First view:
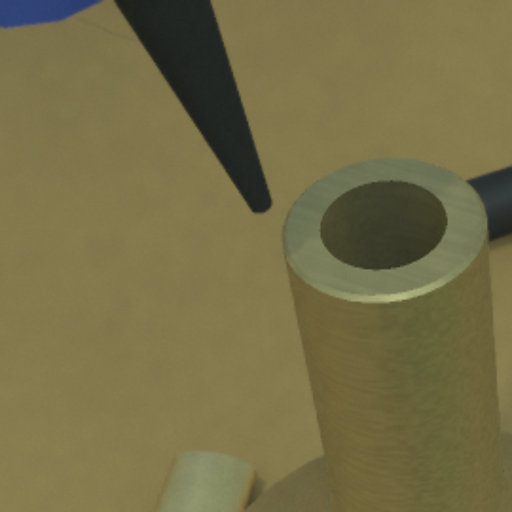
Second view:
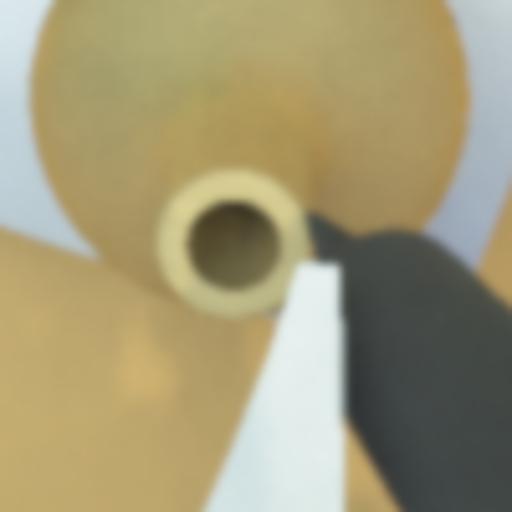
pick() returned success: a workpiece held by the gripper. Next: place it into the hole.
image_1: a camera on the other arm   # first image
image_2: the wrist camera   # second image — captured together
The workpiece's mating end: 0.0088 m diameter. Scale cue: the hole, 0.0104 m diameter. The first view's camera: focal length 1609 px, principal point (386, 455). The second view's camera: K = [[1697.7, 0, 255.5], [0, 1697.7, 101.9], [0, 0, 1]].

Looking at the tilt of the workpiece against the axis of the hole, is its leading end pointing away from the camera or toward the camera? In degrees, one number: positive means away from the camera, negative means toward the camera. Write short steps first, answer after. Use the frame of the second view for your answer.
Leading end at (311, 218)
50 mm back along its center line: (437, 377)
If it were straight, that would be at (321, 412)
The difference has a component of 34.9 px toward the camera
At about 12.77 px/mm, that's 34.9 / 12.77 = 2.7 mm
Its rear end leans asin(2.7 / 50) = 3° that way, so its leading end points away from the camera
Answer: +3

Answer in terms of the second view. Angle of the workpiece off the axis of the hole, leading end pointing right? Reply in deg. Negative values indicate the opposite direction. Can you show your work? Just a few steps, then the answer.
Leading end at (311, 218)
50 mm back along its center line: (437, 377)
If it were straight, that would be at (321, 412)
The difference has a component of 115.5 px right
At about 13.61 px/mm, that's 115.5 / 13.61 = 8.5 mm
Its rear end leans asin(8.5 / 50) = 10° that way, so its leading end points left
Answer: -10

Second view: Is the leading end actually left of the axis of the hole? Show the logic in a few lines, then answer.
Leading end at (311, 218), hole at (233, 245)
Gap along the axis ≈ 6.3 mm
Pushed straight in, it lands at (311, 202)
Its miss has a component of 75.8 px right
Scale that way ≈ 9.42 px/mm
Offset = 75.8 / 9.42 = 8.0 mm
Answer: no

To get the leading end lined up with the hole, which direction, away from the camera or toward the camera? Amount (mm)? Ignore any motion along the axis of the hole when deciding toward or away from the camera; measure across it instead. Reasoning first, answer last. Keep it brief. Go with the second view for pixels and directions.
The second view: leading end at (311, 218), hole at (233, 245)
The first view: leading end at (261, 205), hole at (383, 224)
Let g be the gap along the axis, d the offset away from the second view's camera, and s the offset to the right in the second view
s ≈ 8.0 mm
In the second view it looks -3.5 mm out along the axis: 0.3 g + 0.95 d - 0.07 s = -3.5
In the first view it looks 2.7 mm out along the axis: 0.73 g + 0.66 d + 0.18 s = 2.7
Solving: g = 6.3 mm, d = -5.1 mm
Answer: away, 5.1 mm

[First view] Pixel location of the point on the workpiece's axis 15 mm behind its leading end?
(190, 54)

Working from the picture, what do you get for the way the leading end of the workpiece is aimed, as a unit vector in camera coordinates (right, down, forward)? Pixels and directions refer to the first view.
[0.27, 0.58, 0.77]

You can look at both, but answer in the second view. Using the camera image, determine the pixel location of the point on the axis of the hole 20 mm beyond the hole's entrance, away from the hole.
(227, 308)

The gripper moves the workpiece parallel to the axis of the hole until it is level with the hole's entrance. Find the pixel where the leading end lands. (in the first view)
(273, 263)
